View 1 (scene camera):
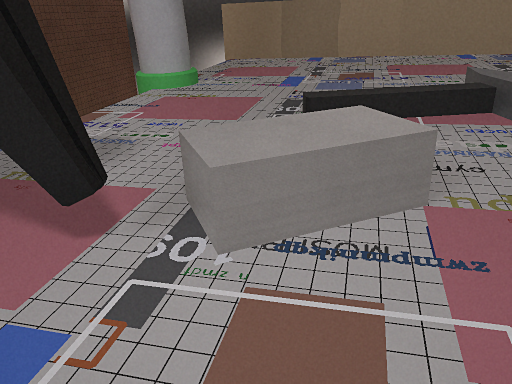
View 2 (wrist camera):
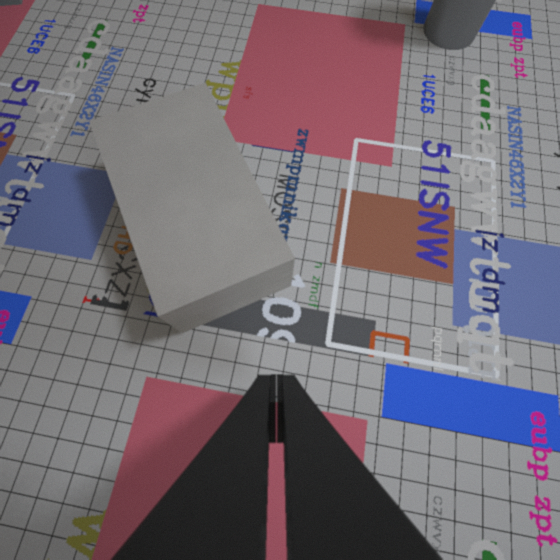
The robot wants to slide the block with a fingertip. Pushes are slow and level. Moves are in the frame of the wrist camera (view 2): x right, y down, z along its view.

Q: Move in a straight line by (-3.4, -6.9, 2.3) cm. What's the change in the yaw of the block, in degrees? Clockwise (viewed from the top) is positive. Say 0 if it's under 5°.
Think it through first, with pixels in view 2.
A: The push goes from (276, 391) to (208, 235).
In view 2, it goes mostly up.
The center of mass is at (194, 206). Projected to the push's height, it's at (191, 200).
The push's line passes through the center of mass.
Pushing up, through the center of mass, slides it with almost no turn.
Answer: 0

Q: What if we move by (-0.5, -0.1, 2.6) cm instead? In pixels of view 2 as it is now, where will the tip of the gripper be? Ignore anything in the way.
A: (266, 373)

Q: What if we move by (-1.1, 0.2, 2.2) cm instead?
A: (253, 381)
